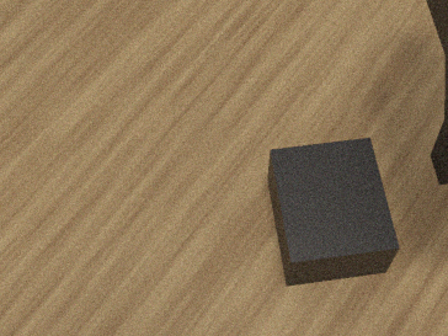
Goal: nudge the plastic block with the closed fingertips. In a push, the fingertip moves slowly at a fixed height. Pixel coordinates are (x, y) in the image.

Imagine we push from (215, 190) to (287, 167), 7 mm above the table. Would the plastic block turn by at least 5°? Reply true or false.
true
